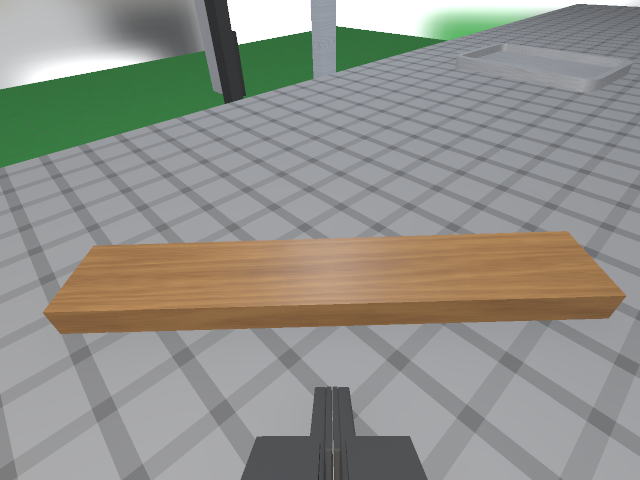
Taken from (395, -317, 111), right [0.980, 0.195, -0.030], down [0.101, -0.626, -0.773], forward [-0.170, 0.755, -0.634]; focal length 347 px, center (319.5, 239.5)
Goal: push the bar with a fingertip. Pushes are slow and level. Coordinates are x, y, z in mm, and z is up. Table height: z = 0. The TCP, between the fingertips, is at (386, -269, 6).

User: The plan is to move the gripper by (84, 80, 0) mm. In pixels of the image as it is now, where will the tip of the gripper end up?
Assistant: (554, 260)

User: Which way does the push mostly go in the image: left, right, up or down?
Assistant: right

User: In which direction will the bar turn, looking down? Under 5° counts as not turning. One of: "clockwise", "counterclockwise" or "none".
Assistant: counterclockwise
